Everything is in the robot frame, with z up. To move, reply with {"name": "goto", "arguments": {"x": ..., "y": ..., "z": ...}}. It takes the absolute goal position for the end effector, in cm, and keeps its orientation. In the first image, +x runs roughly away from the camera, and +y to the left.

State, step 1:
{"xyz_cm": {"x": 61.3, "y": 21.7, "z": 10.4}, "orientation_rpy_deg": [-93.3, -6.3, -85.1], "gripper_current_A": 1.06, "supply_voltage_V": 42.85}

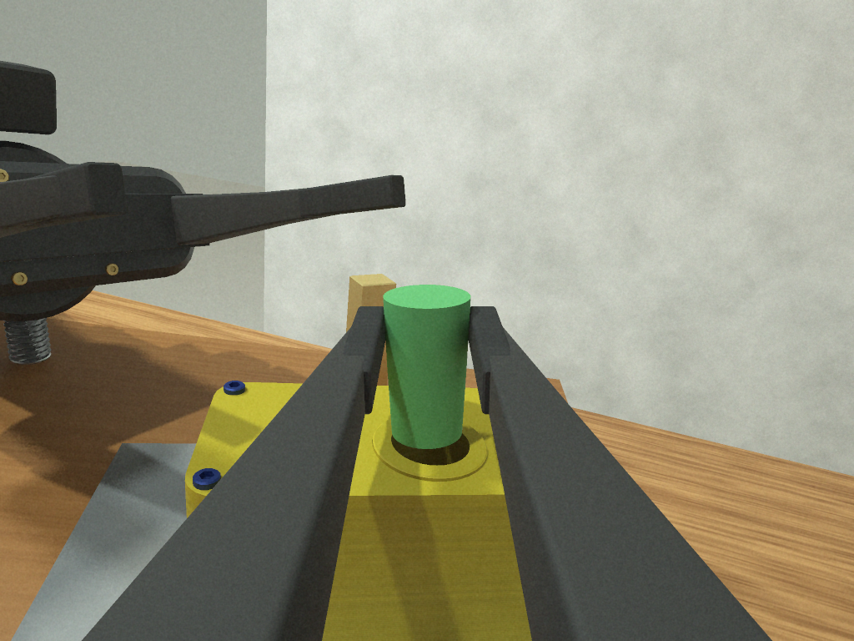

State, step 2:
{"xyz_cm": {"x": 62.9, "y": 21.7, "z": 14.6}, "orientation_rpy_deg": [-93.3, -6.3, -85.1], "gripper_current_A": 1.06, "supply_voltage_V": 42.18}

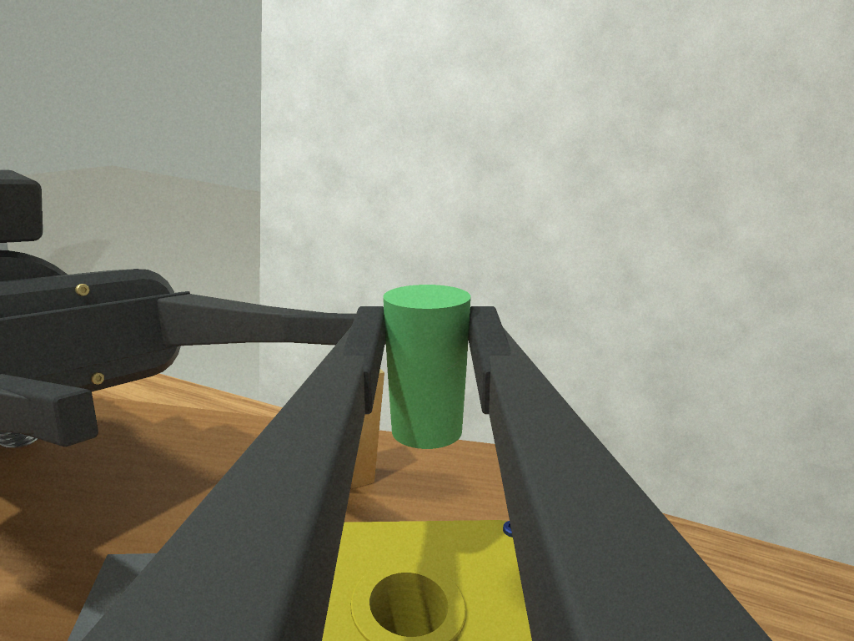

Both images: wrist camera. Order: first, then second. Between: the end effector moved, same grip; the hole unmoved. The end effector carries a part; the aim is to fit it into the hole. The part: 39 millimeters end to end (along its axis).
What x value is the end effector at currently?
62.9
